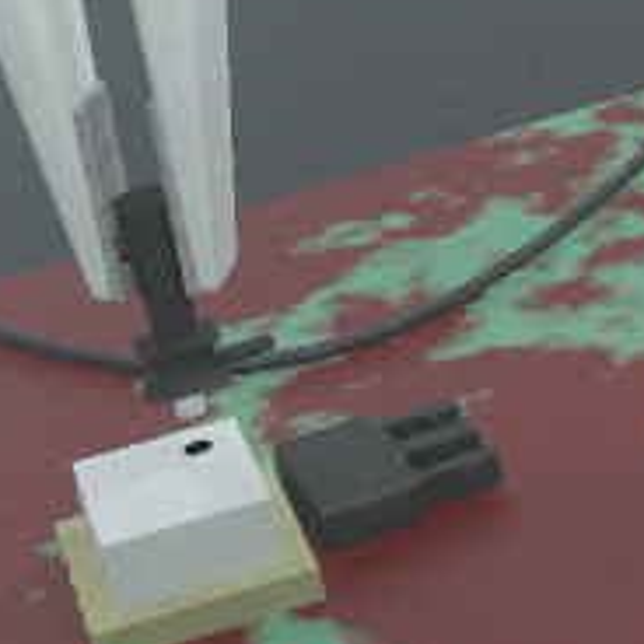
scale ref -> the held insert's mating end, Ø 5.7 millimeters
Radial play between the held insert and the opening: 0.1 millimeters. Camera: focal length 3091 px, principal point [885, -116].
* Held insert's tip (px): [191, 412]
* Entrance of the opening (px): [197, 447]
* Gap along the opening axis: 7.2 mm
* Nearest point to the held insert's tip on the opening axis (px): [190, 414]
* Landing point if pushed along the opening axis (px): [198, 444]
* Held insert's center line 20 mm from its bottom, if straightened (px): [172, 320]
